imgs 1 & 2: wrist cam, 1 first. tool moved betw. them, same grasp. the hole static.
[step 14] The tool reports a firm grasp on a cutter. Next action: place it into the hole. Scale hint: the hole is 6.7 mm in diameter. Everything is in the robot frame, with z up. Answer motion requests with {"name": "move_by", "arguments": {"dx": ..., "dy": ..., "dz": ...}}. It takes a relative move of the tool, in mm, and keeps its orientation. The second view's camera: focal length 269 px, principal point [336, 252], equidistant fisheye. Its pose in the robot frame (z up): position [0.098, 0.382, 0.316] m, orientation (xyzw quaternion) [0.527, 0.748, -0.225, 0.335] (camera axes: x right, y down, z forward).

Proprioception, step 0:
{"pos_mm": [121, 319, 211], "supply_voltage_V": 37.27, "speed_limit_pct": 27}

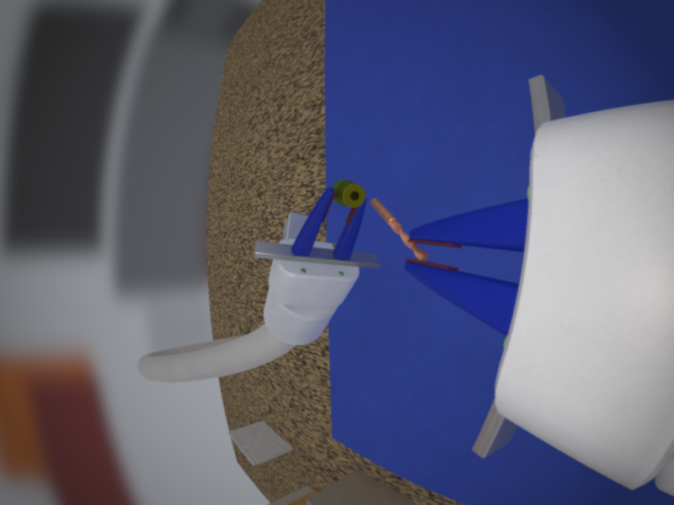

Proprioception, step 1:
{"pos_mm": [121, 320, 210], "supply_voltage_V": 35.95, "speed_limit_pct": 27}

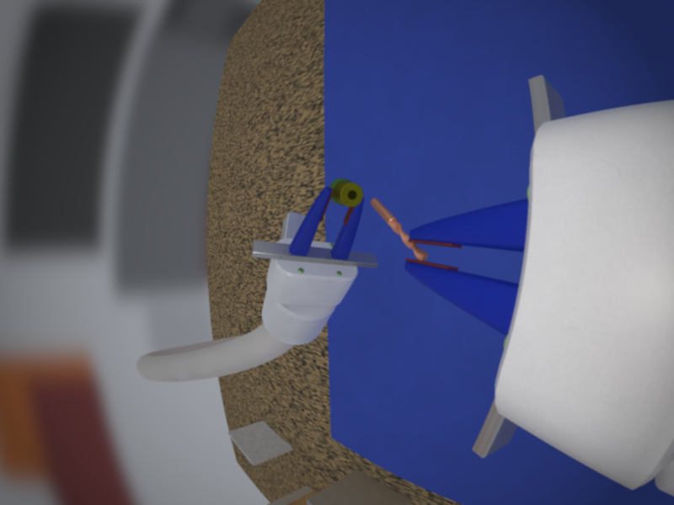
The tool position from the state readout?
[121, 320, 210]
